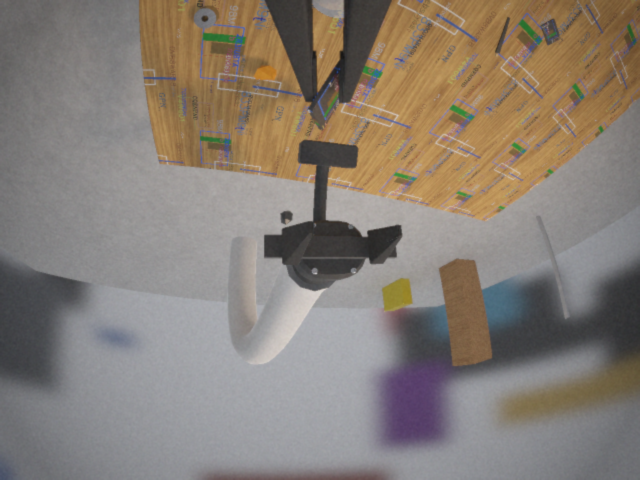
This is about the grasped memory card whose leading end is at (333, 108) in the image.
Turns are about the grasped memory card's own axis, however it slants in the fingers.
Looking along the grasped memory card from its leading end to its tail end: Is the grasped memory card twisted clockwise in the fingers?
no

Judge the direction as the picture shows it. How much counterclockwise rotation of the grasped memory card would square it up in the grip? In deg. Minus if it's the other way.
29

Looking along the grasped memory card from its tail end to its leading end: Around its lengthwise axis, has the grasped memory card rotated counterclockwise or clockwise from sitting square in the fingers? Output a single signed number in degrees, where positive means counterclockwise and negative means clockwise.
-29
